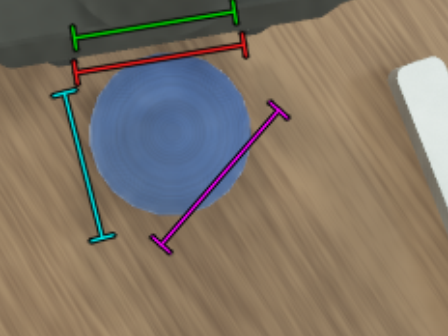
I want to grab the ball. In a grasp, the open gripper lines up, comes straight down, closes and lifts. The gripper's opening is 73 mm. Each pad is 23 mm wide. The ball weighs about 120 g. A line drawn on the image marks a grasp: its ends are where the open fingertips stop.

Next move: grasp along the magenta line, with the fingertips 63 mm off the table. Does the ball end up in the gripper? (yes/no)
no
